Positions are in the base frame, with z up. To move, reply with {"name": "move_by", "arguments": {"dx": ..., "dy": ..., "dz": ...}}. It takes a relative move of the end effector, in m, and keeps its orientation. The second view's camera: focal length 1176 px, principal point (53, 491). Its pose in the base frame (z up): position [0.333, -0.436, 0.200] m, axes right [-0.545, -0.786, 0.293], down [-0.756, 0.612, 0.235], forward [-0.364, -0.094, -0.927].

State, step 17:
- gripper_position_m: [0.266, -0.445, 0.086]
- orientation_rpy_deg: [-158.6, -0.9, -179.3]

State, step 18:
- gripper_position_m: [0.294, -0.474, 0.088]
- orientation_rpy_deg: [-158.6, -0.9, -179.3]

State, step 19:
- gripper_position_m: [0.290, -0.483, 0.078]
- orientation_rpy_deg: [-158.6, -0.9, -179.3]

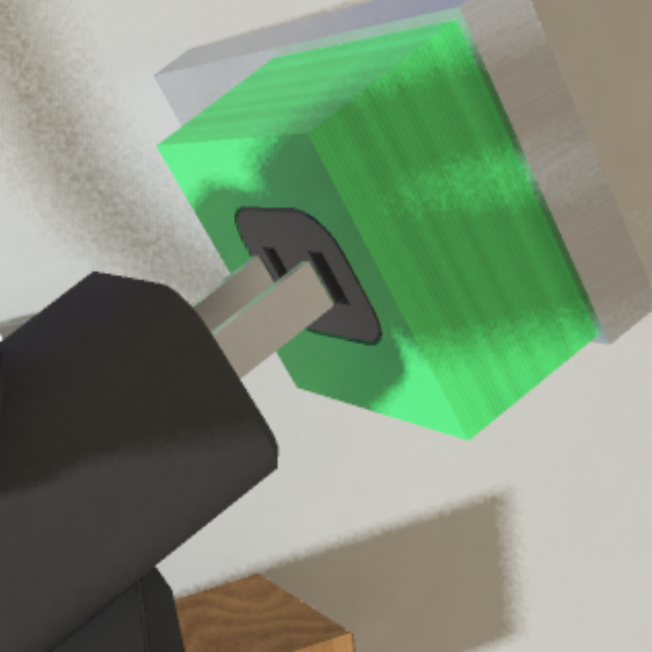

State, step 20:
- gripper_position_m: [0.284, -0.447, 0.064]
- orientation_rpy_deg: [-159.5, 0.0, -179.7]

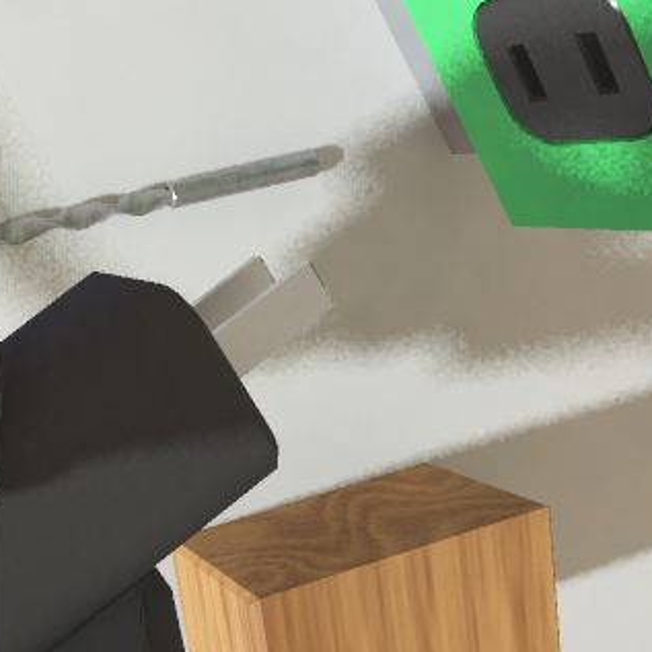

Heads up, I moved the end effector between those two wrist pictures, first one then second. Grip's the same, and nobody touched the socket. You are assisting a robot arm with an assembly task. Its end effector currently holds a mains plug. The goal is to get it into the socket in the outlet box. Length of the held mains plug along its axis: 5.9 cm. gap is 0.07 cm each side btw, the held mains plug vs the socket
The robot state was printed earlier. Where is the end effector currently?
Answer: [0.284, -0.447, 0.064]
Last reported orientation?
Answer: [-159.5, 0.0, -179.7]
